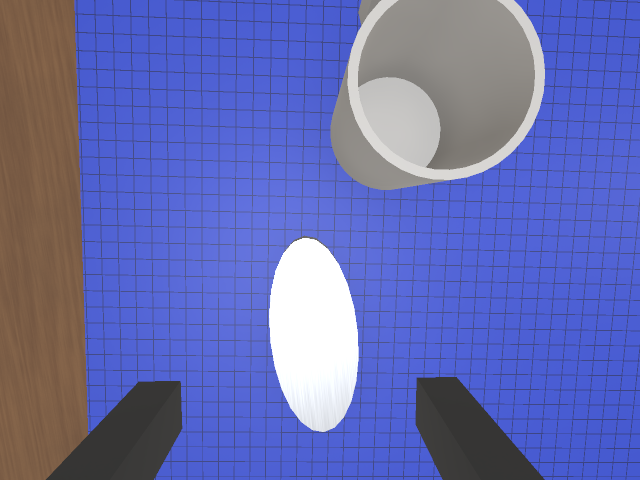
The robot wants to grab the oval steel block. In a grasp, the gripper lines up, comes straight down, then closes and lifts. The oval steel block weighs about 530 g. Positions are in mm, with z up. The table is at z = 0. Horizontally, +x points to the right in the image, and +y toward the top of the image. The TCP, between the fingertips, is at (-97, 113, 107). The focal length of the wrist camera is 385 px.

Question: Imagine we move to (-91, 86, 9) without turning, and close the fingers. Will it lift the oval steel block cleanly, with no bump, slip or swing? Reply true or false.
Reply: true
